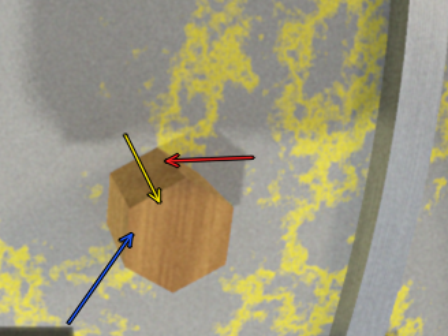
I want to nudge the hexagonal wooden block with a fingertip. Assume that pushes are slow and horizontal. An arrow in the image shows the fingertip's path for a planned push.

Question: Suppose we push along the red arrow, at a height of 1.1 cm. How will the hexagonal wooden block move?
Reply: It slides, and turns counterclockwise by about 35° (seen from above).
